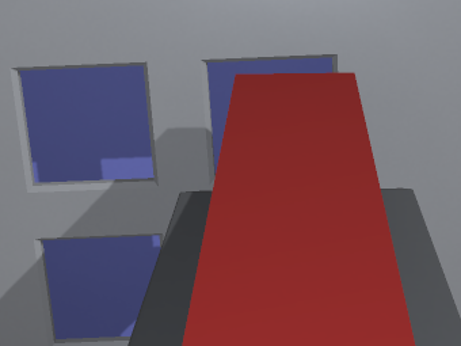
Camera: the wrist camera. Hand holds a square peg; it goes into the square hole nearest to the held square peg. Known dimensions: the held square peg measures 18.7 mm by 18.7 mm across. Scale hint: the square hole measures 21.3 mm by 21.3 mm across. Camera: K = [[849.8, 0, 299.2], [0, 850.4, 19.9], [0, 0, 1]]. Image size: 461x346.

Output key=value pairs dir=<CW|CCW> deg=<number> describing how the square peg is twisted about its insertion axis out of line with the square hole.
dir=CW deg=2
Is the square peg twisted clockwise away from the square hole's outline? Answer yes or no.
Yes
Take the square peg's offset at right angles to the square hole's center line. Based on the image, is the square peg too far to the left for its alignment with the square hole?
No
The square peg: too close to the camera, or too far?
Too close
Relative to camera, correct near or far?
Far
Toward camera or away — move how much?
2.6 mm away from the camera.
